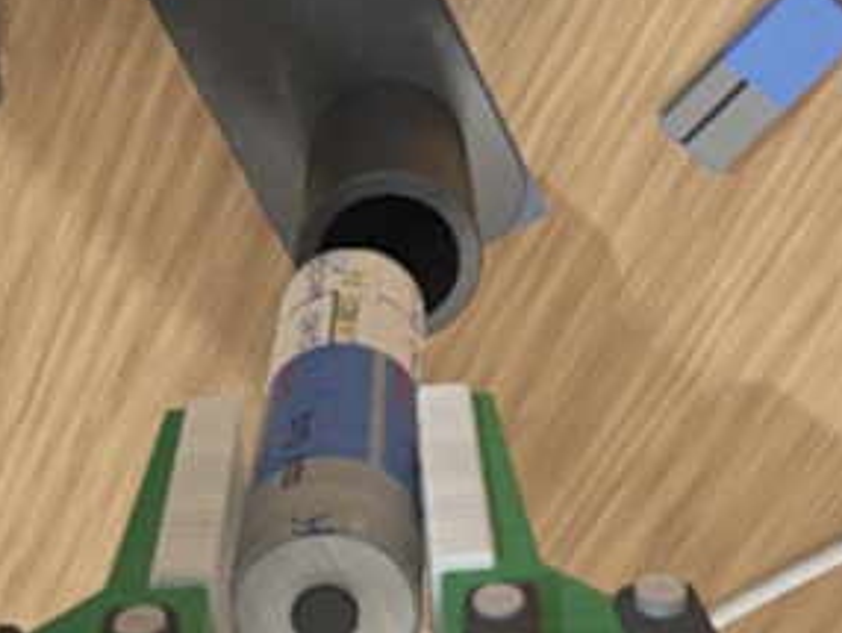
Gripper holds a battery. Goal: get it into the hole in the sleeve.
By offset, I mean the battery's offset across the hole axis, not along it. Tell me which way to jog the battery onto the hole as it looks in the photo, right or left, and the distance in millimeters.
Right, 5.3 millimeters
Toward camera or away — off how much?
2.9 mm away from the camera.
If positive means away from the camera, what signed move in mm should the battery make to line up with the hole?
-2.9 mm
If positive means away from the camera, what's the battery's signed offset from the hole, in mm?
+2.9 mm
